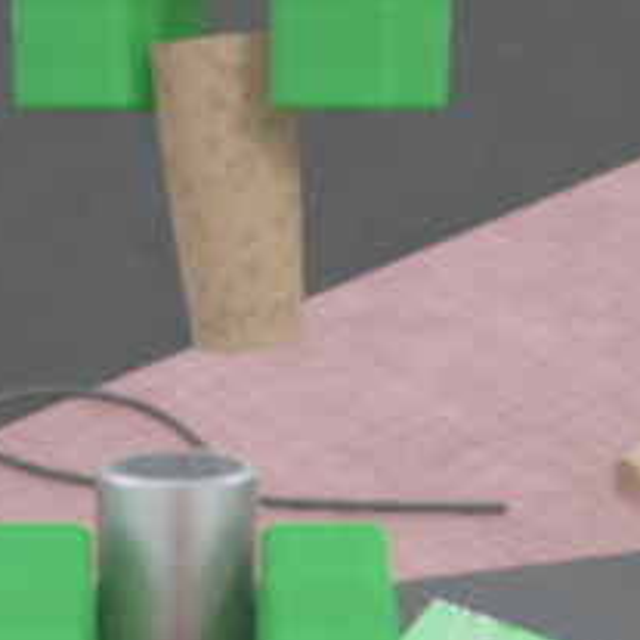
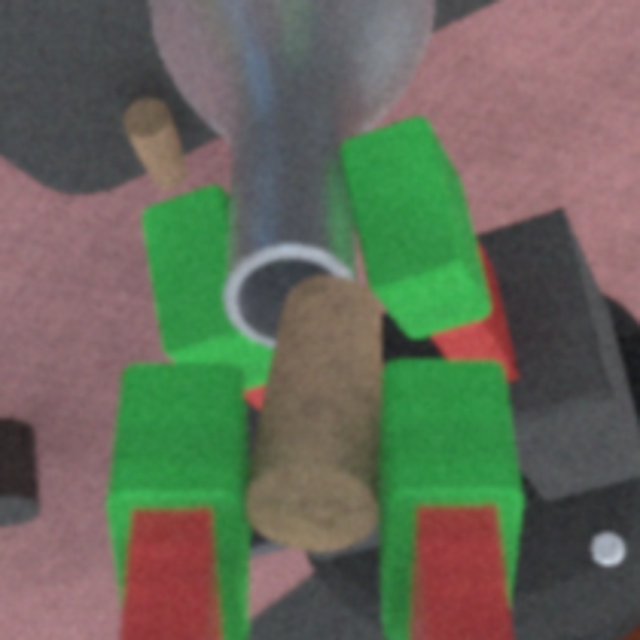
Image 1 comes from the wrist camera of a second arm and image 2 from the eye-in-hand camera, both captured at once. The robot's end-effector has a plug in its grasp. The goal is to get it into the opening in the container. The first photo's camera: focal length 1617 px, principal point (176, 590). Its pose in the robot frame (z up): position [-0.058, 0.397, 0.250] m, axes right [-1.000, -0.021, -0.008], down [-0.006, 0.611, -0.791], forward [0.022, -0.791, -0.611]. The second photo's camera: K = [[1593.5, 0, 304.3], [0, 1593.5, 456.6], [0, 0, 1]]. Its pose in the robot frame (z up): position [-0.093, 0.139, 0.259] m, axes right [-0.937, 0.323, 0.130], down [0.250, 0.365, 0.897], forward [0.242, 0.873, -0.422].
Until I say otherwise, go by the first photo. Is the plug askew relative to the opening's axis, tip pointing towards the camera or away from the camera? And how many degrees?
Away, 2°
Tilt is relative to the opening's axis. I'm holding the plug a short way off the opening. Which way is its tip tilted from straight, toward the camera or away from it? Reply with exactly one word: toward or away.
away
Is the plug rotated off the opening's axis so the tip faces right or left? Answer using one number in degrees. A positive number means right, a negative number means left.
6
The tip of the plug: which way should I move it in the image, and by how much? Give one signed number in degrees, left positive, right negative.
6°
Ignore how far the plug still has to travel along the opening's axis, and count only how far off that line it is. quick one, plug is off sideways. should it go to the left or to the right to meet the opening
to the left
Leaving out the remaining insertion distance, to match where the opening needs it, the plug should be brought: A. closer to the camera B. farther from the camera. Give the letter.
A
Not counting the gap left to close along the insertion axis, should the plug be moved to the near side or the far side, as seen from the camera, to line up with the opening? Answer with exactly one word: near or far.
near
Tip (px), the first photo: (249, 341)
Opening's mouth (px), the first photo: (176, 465)
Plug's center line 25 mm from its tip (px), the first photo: (219, 40)
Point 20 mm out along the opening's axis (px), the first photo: (176, 227)
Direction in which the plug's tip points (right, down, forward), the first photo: [0.11, 0.94, 0.32]
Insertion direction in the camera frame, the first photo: [0.00, 0.96, 0.28]
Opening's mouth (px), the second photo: (291, 301)
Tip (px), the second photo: (332, 311)
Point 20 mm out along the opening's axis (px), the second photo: (290, 431)
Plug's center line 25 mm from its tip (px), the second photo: (311, 506)
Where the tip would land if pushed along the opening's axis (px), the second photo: (330, 249)
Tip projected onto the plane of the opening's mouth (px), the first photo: (247, 454)
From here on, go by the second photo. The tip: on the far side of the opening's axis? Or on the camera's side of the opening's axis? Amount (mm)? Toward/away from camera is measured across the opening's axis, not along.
Camera's side, 7 mm
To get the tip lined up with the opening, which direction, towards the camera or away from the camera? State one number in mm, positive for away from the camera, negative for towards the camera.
7
